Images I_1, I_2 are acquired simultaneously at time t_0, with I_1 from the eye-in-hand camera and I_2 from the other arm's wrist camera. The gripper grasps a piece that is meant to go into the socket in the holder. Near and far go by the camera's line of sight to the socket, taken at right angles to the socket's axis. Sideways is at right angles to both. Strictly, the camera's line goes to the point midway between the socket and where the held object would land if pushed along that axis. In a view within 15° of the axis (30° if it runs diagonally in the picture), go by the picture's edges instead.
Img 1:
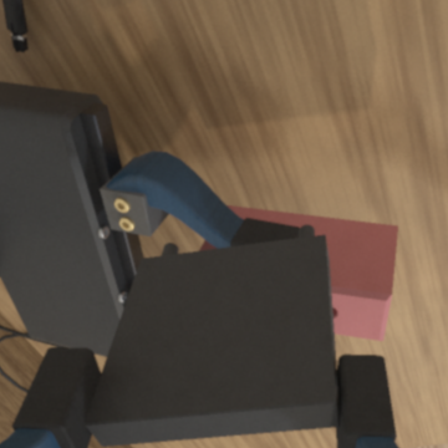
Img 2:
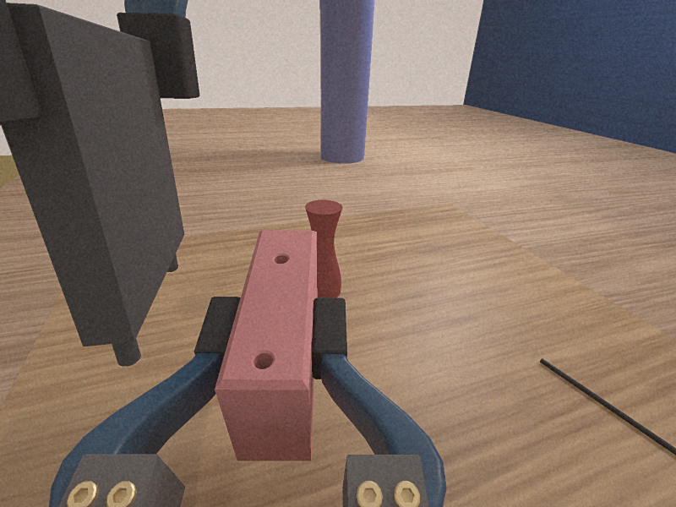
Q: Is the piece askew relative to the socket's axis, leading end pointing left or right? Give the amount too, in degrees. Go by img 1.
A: left, 10°
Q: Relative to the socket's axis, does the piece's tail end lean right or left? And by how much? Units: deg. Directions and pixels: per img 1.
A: right, 10°
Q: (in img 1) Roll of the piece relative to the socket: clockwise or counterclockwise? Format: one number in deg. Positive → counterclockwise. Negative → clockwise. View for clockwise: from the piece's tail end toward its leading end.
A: 10
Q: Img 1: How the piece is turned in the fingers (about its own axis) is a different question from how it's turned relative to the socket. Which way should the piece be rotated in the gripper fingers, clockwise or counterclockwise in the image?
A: Clockwise
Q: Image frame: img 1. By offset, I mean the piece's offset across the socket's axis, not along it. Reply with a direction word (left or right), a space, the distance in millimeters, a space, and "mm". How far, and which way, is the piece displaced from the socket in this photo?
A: left 18.5 mm
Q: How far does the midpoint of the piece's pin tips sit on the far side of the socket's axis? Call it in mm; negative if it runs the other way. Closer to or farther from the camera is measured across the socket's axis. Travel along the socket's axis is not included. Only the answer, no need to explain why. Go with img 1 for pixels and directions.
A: -28.9
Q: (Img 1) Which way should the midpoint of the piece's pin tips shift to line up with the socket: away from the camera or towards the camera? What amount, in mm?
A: away, 28.9 mm
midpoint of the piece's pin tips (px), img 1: (238, 238)
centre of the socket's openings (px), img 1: (270, 303)
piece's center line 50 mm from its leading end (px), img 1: (221, 358)
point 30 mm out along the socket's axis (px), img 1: (249, 365)
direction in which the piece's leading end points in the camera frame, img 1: [0.01, -0.68, 0.73]
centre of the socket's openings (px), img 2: (273, 301)
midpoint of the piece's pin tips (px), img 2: (154, 306)
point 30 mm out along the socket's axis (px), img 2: (264, 223)
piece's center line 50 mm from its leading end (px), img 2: (111, 127)
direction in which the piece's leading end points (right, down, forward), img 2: [-0.02, 0.90, 0.44]
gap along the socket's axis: 6.0 mm
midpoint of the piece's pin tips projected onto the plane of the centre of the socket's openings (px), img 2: (160, 320)
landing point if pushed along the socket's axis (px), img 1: (243, 228)
